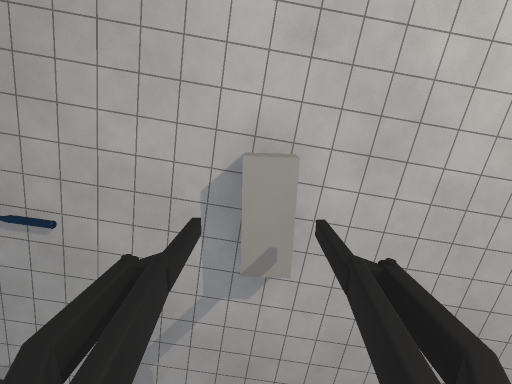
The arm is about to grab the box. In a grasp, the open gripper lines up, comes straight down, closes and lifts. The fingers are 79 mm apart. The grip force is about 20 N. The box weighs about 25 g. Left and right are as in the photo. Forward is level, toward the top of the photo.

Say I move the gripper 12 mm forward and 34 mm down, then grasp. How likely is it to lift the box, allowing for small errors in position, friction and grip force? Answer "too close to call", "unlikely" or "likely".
likely

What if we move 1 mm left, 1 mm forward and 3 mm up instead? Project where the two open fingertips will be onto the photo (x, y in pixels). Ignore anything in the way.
[199, 227] and [315, 228]

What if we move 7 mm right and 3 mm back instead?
[210, 230] and [324, 232]

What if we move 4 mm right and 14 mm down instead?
[210, 219] and [316, 220]

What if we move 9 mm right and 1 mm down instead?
[214, 225] and [328, 227]
